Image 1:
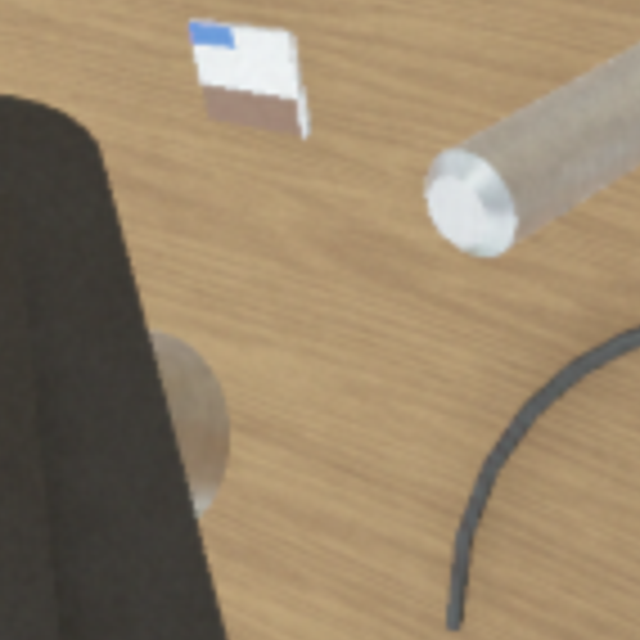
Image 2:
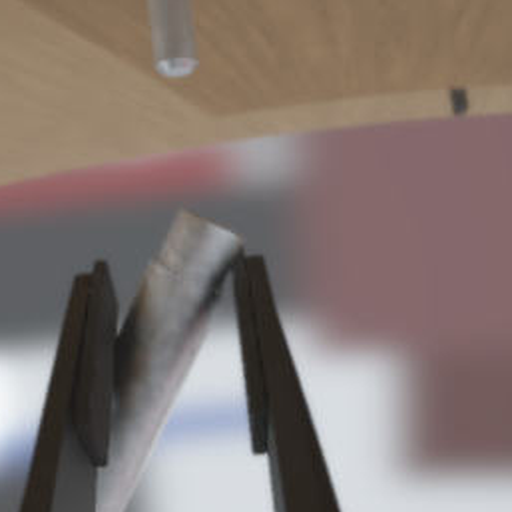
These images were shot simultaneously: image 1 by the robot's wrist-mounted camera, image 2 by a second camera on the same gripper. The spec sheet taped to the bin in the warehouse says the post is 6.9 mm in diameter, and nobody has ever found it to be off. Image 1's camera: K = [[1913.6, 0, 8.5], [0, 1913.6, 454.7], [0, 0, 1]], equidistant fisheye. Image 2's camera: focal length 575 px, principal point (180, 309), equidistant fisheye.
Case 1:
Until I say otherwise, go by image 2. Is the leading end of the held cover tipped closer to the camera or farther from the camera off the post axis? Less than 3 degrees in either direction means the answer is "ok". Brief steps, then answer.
If it were straight, the held cover would be seen about 87° from end-on
It's seen about 89° from end-on
Its rear end leans 89 - 87 = 2° farther from the camera, so its leading end points closer to the camera
=> ok
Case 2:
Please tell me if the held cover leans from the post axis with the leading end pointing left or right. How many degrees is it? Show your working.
Leading end at (212, 223)
30 mm back along its center line: (135, 393)
If it were straight, that would be at (231, 410)
The difference has a component of 94.3 px left
At about 6.2 px/mm, that's 94.3 / 6.2 = 15.2 mm
Its rear end leans asin(15.2 / 30) = 30° that way, so its leading end points right
=> 30 degrees right
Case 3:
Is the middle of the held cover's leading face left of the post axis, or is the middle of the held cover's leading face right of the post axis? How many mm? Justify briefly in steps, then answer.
Leading end at (212, 223), post at (177, 72)
Gap along the axis ≈ 24.9 mm
Pushed straight on, it lands at (195, 69)
Its miss has a component of 18.1 px right
Scale that way ≈ 6.29 px/mm
Offset = 18.1 / 6.29 = 2.9 mm
=> 2.9 mm right
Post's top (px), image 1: (457, 211)
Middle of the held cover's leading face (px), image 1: (148, 435)
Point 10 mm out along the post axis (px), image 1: (344, 278)
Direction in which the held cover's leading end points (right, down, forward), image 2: [0.41, -0.90, -0.13]
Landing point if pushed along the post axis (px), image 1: (451, 250)
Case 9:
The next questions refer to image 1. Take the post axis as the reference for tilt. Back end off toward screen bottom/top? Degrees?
Toward screen top, 18°
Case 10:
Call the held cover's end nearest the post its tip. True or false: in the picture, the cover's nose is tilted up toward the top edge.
False
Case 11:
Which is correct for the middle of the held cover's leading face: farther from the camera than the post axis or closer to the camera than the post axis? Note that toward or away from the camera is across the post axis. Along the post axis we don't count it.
Farther
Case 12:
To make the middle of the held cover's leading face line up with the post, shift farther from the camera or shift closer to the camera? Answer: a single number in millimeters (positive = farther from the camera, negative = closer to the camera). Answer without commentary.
-2.2
